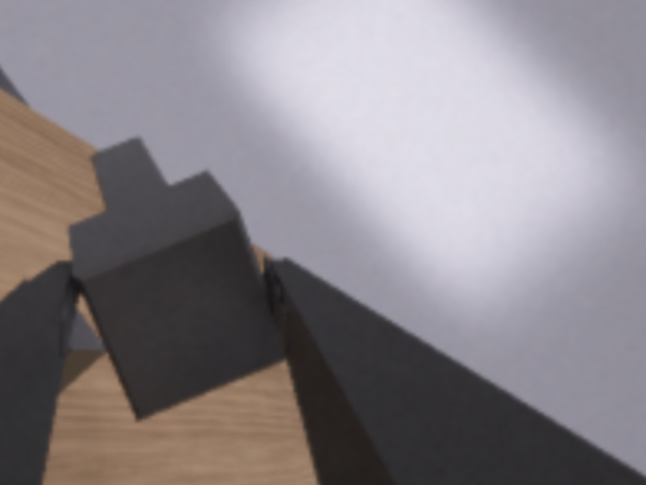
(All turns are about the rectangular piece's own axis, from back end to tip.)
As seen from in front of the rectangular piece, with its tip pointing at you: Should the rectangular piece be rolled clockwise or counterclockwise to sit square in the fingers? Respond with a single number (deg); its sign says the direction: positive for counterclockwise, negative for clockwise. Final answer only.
+20
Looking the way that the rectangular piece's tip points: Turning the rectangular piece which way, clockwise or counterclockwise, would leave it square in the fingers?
clockwise
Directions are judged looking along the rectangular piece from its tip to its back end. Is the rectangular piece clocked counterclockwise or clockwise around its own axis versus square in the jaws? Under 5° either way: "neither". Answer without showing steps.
clockwise
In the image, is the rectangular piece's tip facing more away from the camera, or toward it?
away
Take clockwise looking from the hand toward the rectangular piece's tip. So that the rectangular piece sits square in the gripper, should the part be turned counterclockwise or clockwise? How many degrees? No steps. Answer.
20° clockwise
